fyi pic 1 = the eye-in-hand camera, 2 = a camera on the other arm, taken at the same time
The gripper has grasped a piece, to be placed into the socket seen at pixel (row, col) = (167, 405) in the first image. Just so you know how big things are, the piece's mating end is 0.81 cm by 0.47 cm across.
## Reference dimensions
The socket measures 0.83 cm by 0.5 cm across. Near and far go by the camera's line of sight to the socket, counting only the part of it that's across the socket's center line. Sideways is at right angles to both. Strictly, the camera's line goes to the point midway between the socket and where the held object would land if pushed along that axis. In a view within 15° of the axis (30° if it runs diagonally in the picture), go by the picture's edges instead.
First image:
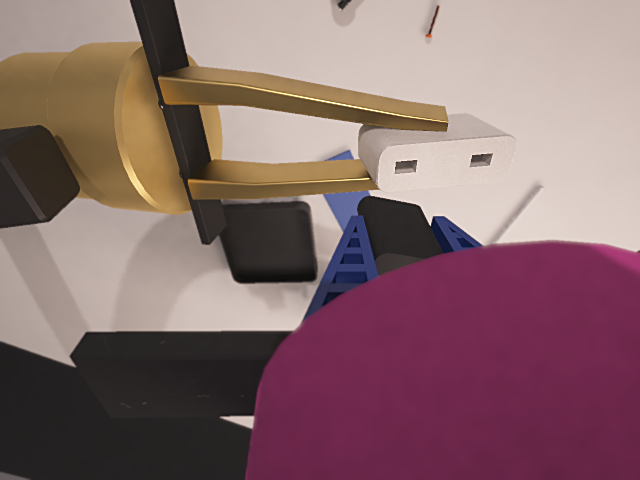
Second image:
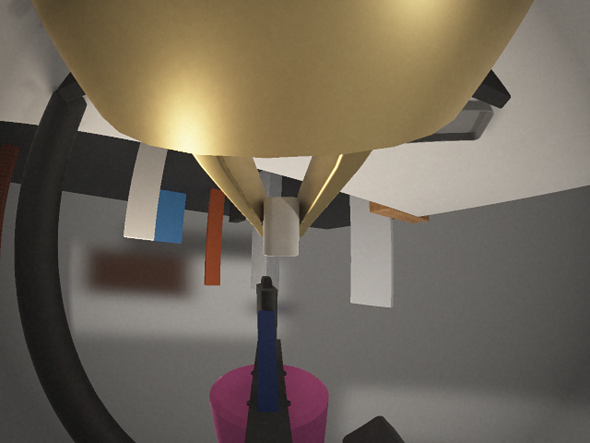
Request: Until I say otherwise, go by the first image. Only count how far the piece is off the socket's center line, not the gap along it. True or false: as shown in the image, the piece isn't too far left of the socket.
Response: False
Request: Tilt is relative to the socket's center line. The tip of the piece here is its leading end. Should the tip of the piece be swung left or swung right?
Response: It should be swung left.
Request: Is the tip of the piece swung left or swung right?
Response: It's swung right.
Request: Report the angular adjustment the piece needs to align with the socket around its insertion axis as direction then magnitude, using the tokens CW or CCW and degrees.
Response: CCW 14
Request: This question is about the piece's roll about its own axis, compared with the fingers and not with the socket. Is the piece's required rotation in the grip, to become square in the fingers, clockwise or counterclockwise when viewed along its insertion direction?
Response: Counterclockwise
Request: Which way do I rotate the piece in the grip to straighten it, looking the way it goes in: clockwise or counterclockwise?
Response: counterclockwise
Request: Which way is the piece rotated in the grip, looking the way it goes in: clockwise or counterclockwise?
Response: clockwise
